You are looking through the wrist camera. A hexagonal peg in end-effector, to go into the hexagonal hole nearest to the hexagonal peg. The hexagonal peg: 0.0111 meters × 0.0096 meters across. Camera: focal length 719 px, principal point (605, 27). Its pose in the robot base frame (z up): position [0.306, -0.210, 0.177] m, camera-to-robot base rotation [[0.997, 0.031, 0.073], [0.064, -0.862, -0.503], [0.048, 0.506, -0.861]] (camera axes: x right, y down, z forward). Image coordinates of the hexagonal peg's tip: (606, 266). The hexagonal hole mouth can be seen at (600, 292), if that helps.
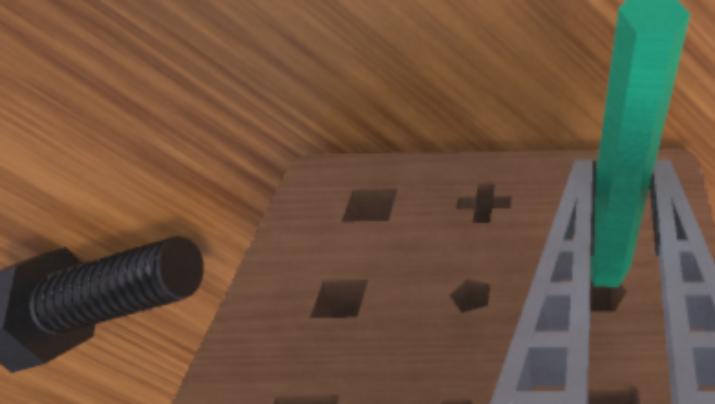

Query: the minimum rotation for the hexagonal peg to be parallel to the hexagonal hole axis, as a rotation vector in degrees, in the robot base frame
[-15, -1, 3]

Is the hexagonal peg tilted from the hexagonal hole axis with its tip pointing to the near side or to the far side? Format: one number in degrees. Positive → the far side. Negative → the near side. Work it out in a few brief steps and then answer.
If it were straight, the hexagonal peg would be seen about 41° from end-on
It's seen about 27° from end-on
Its rear end leans 41 - 27 = 14° to the near side, so its tip points to the far side
=> 14

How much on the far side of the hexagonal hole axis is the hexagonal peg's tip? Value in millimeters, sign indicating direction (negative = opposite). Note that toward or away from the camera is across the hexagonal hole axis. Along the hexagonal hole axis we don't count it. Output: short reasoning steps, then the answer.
Tip at (606, 266), hexagonal hole at (600, 292)
Gap along the axis ≈ 9.4 mm
Pushed straight in, it lands at (605, 293)
Its miss has a component of 1.5 px to the near side
Scale that way ≈ 3.4 px/mm
Offset = 1.5 / 3.4 = 0.4 mm
=> -0.4

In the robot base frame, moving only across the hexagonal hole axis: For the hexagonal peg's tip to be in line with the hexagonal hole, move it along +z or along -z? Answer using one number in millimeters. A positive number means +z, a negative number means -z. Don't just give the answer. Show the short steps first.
Move right ≈ -1.3 mm, along [1.00, 0.04, 0.07]
Move to the far side ≈ 0.4 mm, along [0.07, 0.00, -1.00]
z: -1.3 × 0.07 + 0.4 × -1.0 = -0.5 mm
=> -0.5

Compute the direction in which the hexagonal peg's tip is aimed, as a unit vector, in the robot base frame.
[-0.01, -0.97, -0.26]

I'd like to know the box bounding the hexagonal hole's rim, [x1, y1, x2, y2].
[575, 273, 625, 311]

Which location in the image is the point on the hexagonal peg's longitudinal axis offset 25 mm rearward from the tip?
(617, 211)

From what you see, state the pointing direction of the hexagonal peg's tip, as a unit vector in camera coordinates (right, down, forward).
[-0.09, 0.70, 0.71]

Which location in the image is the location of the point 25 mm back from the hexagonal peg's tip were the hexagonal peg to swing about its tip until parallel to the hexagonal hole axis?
(609, 187)

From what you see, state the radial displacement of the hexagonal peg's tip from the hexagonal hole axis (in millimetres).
1.4
